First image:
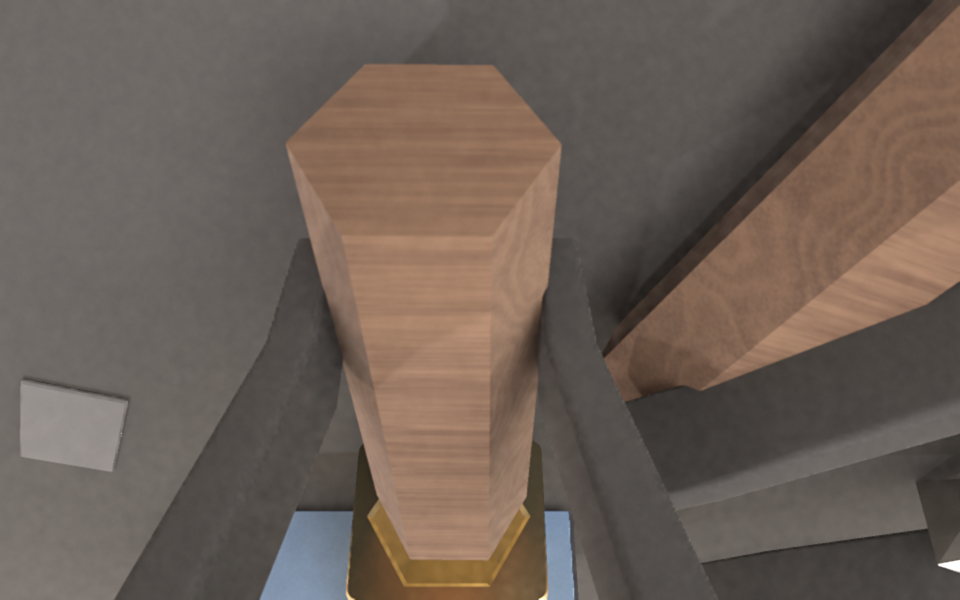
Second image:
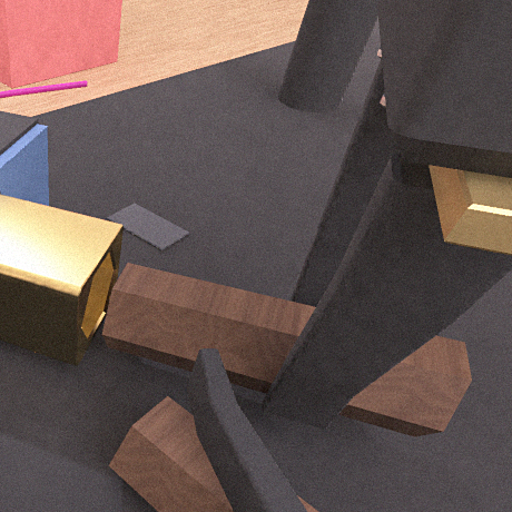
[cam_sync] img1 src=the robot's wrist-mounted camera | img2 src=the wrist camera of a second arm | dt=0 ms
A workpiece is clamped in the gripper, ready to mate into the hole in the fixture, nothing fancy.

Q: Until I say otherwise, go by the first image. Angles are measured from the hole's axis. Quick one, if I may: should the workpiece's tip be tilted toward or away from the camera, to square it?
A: Toward
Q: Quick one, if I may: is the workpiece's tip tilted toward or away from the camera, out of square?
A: Away
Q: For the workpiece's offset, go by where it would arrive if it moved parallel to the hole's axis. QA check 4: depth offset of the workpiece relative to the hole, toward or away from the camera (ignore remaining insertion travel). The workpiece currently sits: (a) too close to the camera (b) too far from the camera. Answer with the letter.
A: b
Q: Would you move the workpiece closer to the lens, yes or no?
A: Yes
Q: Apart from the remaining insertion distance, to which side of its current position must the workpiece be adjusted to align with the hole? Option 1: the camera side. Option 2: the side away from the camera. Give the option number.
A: 1
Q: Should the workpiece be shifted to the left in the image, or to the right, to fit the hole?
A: It should be shifted to the left.
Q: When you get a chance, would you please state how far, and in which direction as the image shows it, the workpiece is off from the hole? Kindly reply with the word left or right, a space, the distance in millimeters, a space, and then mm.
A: right 1 mm
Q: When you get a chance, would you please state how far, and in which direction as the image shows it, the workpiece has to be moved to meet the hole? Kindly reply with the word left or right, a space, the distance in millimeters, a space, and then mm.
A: left 1 mm
